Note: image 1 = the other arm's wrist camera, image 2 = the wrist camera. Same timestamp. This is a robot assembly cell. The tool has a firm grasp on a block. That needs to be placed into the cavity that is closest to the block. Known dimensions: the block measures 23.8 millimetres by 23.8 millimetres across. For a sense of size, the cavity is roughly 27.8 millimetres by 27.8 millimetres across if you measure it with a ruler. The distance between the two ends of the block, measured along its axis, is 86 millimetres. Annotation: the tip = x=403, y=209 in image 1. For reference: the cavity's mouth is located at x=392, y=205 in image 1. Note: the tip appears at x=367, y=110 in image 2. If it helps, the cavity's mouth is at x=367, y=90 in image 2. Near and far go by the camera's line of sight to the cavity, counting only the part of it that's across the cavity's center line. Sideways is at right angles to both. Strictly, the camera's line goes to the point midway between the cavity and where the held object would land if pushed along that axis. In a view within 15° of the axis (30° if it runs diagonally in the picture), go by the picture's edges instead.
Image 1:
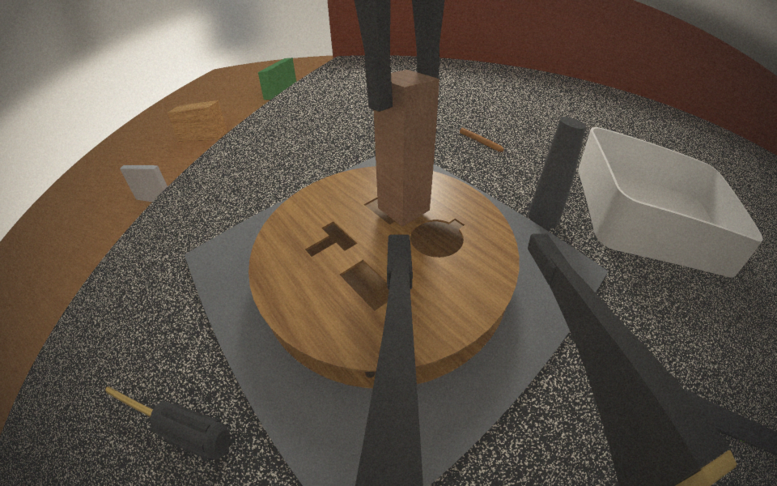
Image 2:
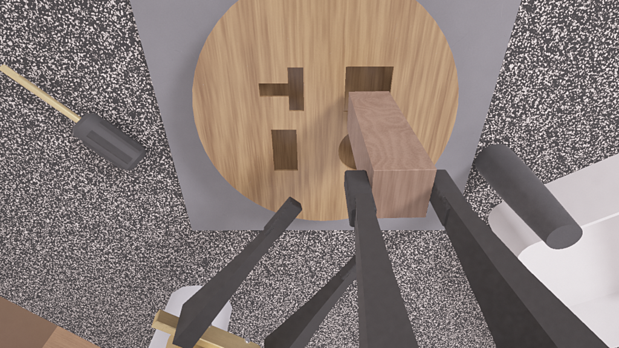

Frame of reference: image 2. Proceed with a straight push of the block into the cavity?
No. Move the block 5 mm right and 11 mm toward the camera. Then slide it straight in.
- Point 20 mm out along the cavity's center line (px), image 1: x=391, y=180
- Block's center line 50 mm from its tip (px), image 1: x=405, y=140
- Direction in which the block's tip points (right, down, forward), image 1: [0.00, 0.72, 0.70]
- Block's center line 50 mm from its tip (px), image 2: x=383, y=150
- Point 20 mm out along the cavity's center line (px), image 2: x=372, y=101
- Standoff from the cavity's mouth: 3 mm
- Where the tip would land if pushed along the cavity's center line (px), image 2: x=366, y=108
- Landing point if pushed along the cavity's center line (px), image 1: x=403, y=213

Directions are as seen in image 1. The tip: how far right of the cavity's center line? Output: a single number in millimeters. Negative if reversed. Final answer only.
8

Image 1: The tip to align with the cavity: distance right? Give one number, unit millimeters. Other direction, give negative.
-8
